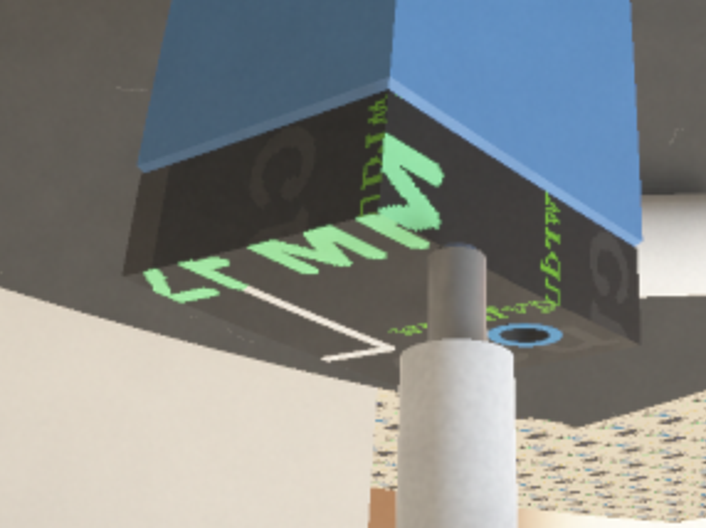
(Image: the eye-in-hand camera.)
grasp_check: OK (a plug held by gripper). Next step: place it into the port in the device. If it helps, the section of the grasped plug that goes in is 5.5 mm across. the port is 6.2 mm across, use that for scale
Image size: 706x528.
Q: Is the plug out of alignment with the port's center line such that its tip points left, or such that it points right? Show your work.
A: Tip at [456, 251]
20 mm back along its center line: [456, 453]
If it were straight, that would be at [448, 456]
The difference has a component of 9.1 px right
At about 11.49 px/mm, that's 9.1 / 11.49 = 0.8 mm
Its back end leans asin(0.8 / 20) = 2° that way, so its tip points left
Final answer: Left
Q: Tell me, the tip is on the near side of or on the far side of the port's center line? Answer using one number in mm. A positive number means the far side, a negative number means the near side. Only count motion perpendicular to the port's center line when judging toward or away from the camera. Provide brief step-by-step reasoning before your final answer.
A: Tip at [456, 251], port at [524, 335]
Gap along the axis ≈ 1.8 mm
Pushed straight in, it lands at [457, 234]
Its miss has a component of 97.7 px to the near side
Scale that way ≈ 3.09 px/mm
Offset = 97.7 / 3.09 = 31.6 mm
Final answer: -31.6
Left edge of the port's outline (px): [499, 334]
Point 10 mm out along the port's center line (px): [523, 414]
